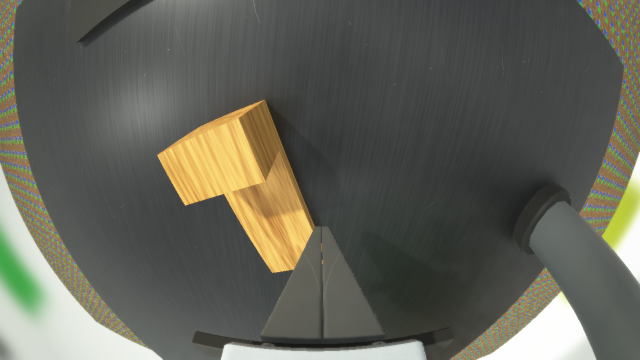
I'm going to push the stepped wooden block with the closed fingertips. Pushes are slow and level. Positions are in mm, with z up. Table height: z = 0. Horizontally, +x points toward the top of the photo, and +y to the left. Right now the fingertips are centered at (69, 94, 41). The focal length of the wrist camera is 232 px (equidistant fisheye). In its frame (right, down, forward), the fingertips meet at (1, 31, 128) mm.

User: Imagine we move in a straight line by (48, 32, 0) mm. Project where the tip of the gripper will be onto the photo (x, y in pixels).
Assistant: (252, 156)

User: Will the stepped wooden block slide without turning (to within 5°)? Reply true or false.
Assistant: false
